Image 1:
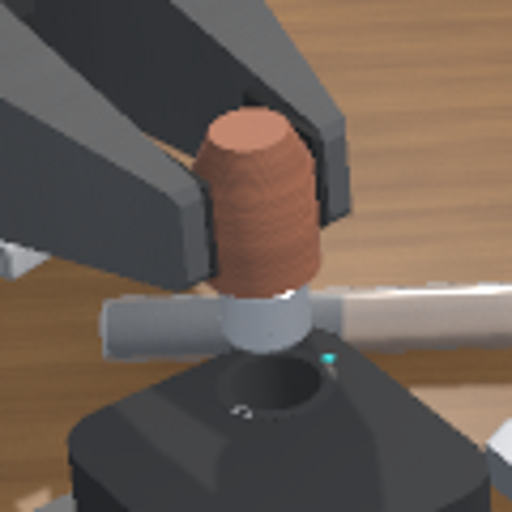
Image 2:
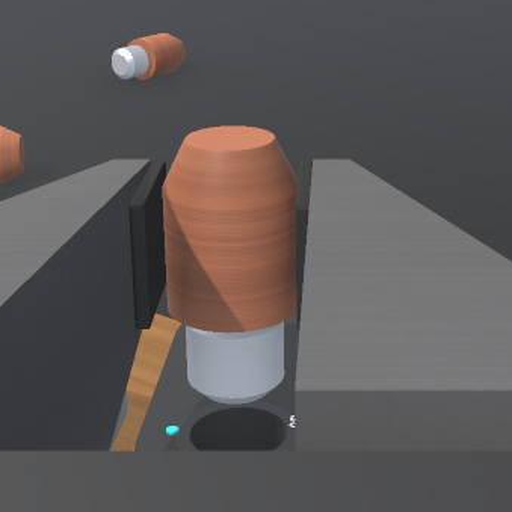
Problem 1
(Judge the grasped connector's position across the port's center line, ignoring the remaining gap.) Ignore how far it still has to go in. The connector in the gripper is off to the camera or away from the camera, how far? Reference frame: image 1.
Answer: Away from the camera, 1.1 mm.

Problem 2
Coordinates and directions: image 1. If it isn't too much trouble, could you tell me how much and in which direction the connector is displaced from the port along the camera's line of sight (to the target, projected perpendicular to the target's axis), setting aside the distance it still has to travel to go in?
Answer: 1.1 mm away from the camera

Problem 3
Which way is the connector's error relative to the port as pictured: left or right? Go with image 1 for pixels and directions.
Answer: Left

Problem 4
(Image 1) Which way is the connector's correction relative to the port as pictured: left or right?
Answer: Right
